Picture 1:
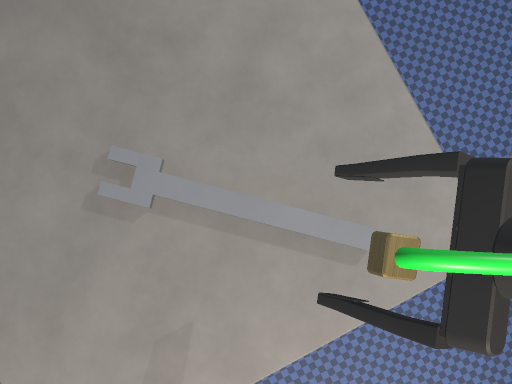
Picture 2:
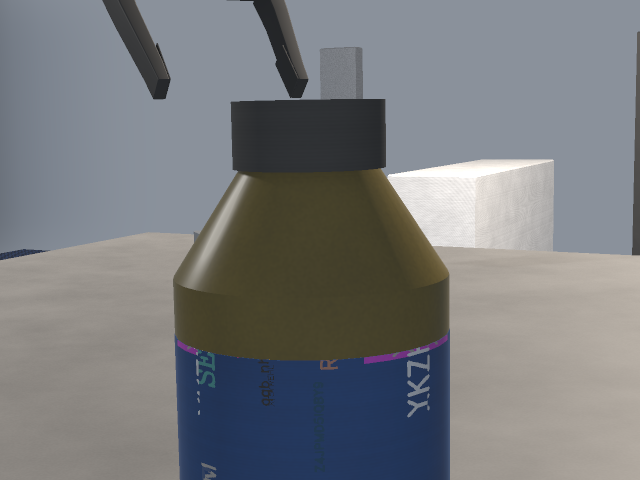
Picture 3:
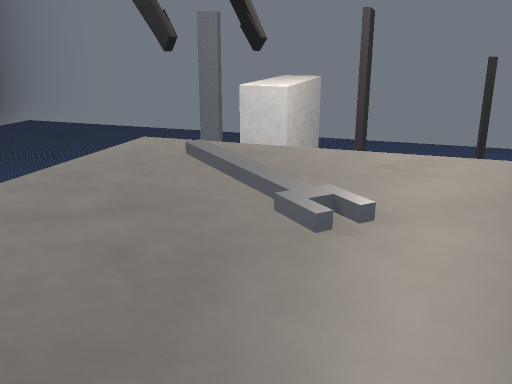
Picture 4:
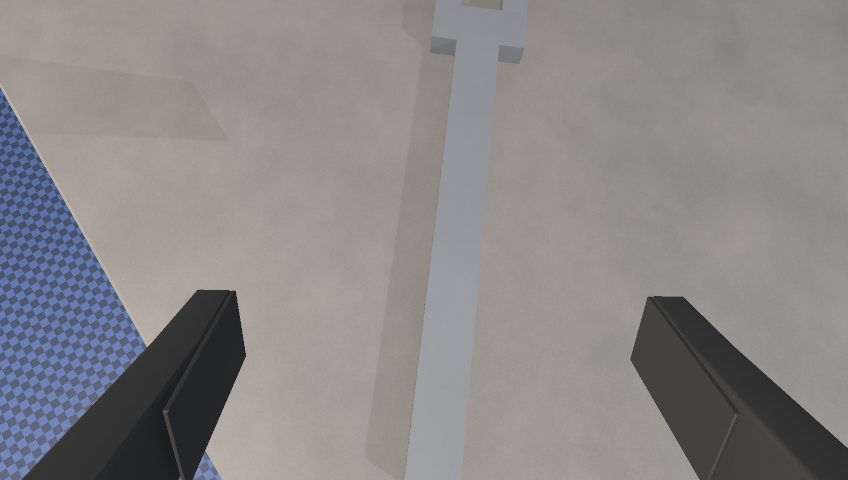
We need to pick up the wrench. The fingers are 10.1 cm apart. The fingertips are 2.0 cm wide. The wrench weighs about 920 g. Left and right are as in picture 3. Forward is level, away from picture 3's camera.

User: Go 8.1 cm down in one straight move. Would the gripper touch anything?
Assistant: No
